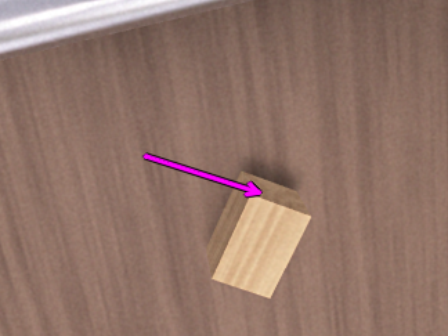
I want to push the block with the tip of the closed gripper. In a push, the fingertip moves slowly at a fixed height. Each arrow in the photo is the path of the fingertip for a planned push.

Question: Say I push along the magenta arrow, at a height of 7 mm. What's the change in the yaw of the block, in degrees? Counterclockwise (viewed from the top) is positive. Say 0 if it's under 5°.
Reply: -42
